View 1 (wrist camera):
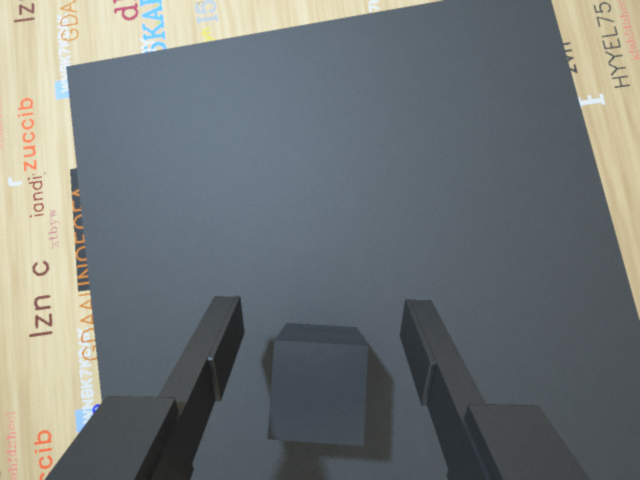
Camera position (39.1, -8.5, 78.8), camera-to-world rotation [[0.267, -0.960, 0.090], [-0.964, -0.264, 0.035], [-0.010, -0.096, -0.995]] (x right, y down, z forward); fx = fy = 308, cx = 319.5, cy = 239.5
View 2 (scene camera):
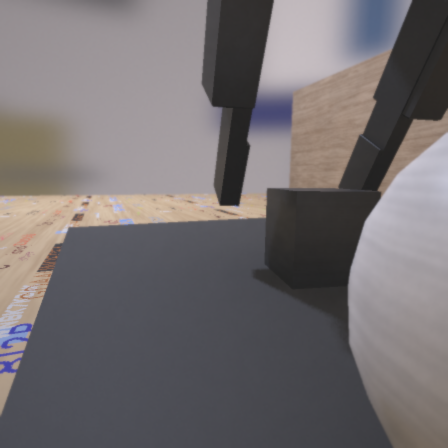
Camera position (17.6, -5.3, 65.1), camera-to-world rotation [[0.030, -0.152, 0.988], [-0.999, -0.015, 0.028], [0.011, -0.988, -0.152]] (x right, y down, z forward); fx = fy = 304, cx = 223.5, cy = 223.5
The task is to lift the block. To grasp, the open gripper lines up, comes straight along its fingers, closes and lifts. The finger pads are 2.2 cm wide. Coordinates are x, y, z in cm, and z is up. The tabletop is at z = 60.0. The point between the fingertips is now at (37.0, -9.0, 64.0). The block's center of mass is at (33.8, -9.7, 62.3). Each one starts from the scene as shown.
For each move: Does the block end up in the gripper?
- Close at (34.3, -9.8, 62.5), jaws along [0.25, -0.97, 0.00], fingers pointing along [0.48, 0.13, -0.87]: Yes
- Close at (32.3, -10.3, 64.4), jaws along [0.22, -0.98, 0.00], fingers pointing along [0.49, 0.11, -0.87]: Yes
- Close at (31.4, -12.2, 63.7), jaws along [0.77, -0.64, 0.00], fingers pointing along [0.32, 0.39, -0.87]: No
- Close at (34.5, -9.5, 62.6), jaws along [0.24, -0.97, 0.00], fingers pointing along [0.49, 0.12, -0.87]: Yes
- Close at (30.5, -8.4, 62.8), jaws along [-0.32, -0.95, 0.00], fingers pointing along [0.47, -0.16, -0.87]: No
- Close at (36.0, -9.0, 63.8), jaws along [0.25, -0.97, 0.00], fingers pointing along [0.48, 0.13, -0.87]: Yes
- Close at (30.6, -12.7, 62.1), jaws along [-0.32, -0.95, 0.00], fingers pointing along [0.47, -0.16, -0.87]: No
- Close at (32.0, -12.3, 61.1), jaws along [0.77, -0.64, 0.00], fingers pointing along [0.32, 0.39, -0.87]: No
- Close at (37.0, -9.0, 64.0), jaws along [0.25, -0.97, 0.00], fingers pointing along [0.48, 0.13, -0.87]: Yes
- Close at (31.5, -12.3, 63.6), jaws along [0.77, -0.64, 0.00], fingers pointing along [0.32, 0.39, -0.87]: No
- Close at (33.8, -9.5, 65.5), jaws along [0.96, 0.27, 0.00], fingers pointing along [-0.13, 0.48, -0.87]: No
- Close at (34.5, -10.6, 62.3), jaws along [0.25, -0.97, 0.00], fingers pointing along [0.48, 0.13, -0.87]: Yes
